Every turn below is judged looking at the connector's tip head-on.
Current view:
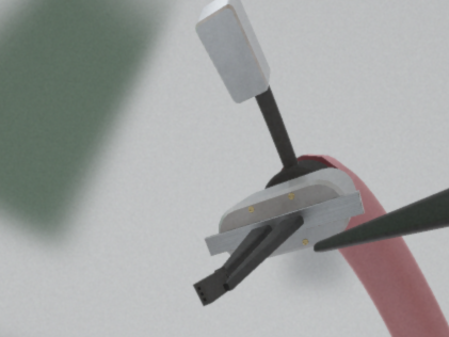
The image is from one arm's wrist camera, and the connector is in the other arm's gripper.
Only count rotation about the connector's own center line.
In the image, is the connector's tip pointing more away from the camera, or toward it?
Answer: Toward
